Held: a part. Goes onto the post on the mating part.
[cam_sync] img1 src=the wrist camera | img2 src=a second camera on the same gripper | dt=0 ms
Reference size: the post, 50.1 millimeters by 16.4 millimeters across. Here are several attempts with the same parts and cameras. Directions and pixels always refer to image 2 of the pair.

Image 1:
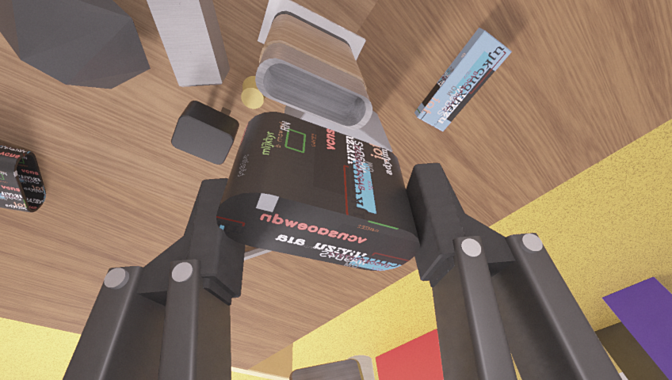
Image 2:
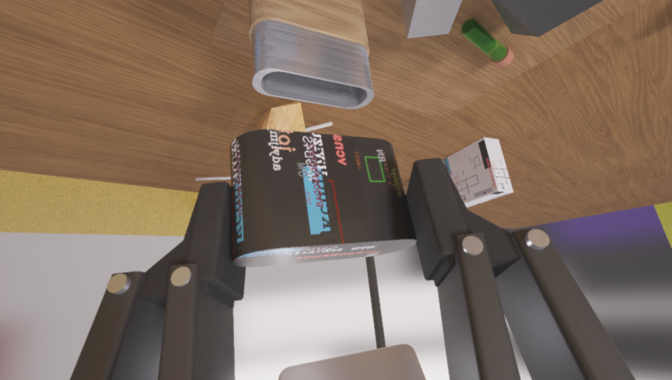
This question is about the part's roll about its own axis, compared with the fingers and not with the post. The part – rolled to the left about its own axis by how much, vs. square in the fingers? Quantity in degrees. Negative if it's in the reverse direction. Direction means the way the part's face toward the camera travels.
-25

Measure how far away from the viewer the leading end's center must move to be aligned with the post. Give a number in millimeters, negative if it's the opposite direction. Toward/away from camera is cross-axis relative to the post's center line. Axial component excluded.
8.8

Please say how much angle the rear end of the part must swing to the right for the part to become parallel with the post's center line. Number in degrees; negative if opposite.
-3
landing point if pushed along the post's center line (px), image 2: [310, 77]

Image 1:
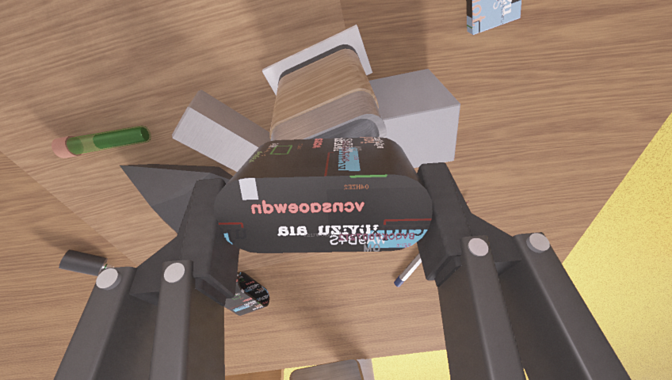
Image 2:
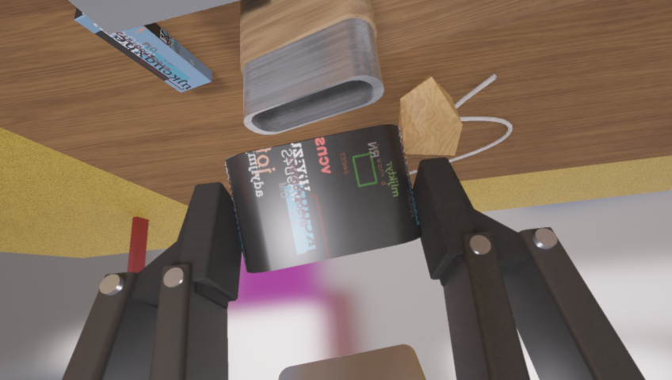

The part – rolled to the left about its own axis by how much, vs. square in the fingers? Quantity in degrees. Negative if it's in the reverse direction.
-1

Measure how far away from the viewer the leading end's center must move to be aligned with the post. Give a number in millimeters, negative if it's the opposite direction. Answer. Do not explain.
-0.4

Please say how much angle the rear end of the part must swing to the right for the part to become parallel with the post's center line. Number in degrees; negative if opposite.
-7
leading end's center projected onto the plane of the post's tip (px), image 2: [309, 109]
